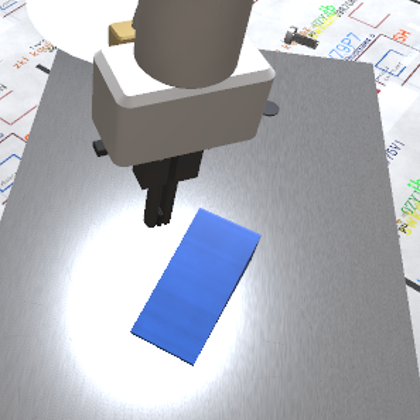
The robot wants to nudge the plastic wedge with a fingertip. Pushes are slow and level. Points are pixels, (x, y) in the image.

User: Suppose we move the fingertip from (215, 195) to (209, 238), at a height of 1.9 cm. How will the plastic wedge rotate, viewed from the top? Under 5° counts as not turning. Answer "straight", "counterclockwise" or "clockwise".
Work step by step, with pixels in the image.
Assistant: In the image, it goes mostly down.
The center of mass is at (204, 272). Projected to the push's height, it's at (205, 267).
The push's line passes through the center of mass.
Pushing down, through the center of mass, slides it with almost no turn.
Answer: straight
